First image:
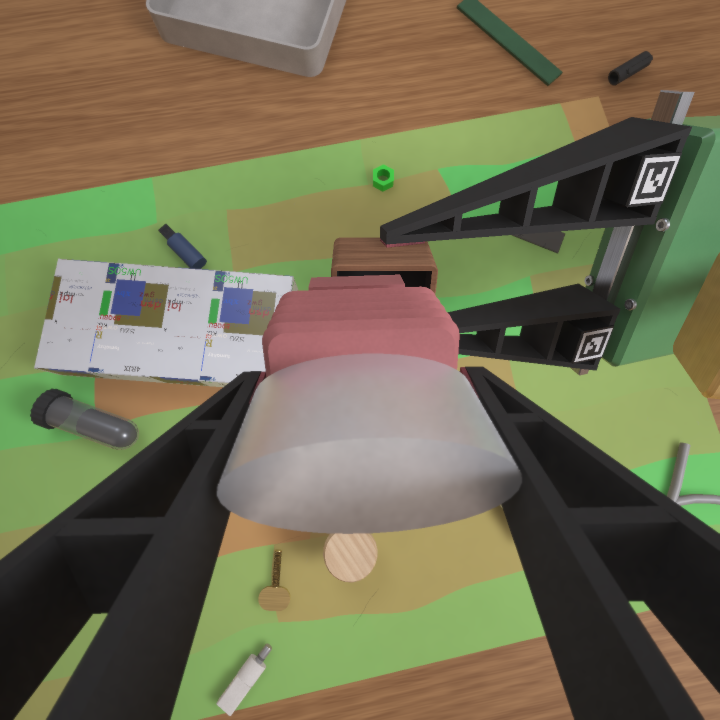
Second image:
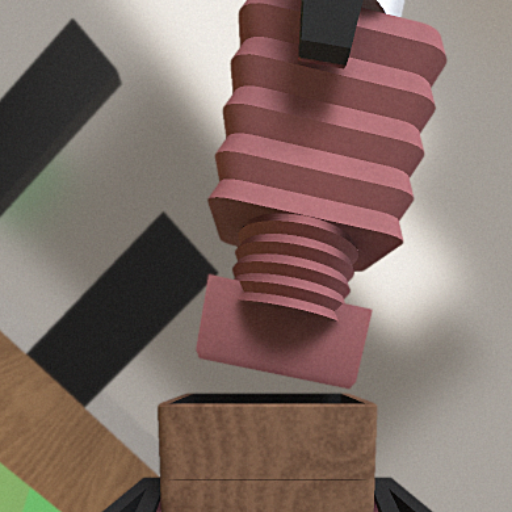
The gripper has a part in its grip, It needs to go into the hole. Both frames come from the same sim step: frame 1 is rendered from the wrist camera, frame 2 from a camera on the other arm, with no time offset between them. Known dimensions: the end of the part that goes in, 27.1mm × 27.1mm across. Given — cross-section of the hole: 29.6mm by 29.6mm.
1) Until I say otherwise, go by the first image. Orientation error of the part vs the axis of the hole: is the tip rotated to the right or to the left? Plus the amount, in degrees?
2° left

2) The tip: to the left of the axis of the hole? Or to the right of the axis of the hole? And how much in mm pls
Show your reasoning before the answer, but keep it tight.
Tip at [356, 317], hole at [383, 312]
Gap along the axis ≈ 4.6 mm
Pushed straight in, it lands at [356, 310]
Its miss has a component of 26.0 px to the left
Scale that way ≈ 3.03 px/mm
Offset = 26.0 / 3.03 = 8.6 mm
So: 8.6 mm left

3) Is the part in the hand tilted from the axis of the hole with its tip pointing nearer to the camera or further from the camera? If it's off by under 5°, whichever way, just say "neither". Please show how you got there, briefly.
Tip at [356, 317]
50 mm back along its center line: [362, 389]
If it were straight, that would be at [357, 425]
The difference has a component of 33.1 px nearer to the camera
At about 3.38 px/mm, that's 33.1 / 3.38 = 9.8 mm
Its rear end leans asin(9.8 / 50) = 11° that way, so its tip points further from the camera
So: Further

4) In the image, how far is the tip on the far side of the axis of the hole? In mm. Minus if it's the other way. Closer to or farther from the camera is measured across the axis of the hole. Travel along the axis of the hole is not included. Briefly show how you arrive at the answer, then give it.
The first image: tip at [356, 317], hole at [383, 312]
The second image: tip at [272, 370], hole at [267, 397]
Let g be the gap along the axis, d the offset away from the first image's camera, and s the offset to the right in the first image
s ≈ -8.6 mm
In the first image it looks 0.5 mm out along the axis: 0.49 g + 0.87 d + 0.05 s = 0.5
In the second image it looks 5.0 mm out along the axis: 1.0 g - 0.06 s = 5.0
Solving: g = 4.5 mm, d = -1.5 mm
So: -1.5

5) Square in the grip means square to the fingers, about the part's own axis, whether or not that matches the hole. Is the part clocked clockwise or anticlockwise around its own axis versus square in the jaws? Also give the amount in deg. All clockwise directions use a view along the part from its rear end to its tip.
0°

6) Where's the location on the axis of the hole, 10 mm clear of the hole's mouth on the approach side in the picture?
[384, 328]

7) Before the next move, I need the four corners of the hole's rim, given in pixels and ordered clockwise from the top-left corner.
[337, 270], [432, 270], [423, 349], [339, 350]

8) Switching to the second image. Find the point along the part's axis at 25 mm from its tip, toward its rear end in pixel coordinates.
[300, 232]

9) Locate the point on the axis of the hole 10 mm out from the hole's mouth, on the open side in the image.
[267, 339]

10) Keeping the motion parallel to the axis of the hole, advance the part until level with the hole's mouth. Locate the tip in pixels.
[272, 395]

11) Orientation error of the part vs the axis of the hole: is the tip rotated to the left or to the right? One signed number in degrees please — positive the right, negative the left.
-11

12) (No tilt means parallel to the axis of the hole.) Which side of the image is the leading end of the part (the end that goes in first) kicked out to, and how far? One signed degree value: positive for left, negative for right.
11°
